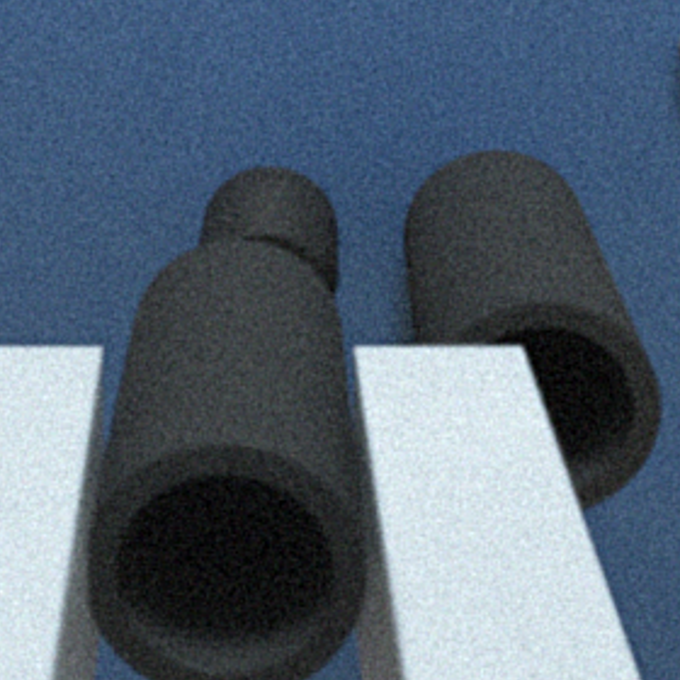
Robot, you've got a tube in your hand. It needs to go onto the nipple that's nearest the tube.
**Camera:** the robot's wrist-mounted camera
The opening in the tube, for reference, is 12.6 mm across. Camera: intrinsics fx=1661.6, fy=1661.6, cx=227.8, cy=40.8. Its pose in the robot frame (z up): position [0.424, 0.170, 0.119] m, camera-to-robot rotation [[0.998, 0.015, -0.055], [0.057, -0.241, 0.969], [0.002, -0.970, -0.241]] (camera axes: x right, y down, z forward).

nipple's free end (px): x=264, y=288
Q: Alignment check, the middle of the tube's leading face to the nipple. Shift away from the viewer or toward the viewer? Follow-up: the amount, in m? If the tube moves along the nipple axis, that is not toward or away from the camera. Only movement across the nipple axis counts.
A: toward, 0.0008 m
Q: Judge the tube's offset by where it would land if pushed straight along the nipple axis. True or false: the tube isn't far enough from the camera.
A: False
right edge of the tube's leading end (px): x=342, y=349
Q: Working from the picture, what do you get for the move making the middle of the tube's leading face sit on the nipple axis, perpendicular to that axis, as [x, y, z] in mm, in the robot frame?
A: [1.8, 0.0, 0.7]
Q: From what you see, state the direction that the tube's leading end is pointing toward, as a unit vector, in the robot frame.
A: [-0.03, 1.00, -0.02]
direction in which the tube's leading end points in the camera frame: [0.03, -0.22, 0.97]
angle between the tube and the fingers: 5 deg
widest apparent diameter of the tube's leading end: 210 px
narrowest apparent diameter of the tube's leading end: 195 px
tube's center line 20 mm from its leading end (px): x=230, y=460
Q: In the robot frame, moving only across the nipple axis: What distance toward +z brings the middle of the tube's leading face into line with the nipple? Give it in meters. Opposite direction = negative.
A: 0.0007
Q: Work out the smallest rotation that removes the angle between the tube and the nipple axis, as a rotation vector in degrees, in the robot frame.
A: [1, 0, -2]
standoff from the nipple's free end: 0.0083 m
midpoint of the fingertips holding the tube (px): x=228, y=449
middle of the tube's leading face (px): x=237, y=338
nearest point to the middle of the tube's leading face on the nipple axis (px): x=260, y=330
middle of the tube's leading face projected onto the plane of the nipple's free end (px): x=242, y=295
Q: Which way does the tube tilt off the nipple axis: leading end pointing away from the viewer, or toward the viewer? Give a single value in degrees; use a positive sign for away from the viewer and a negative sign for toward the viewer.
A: 1
